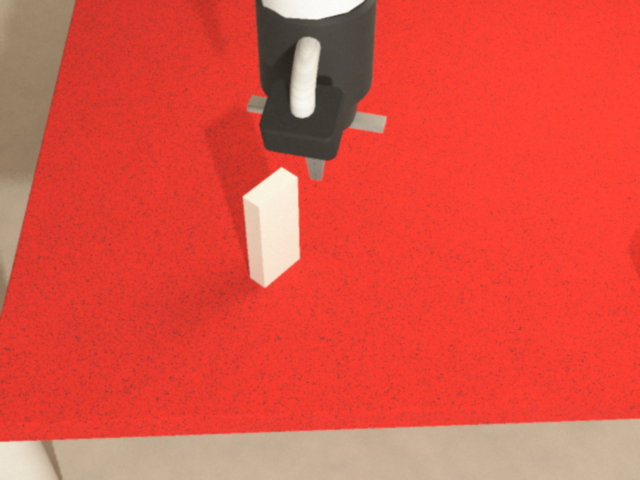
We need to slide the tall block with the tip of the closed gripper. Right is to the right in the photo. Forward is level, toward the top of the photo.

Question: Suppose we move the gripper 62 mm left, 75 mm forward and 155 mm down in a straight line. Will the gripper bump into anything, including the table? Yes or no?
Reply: Yes
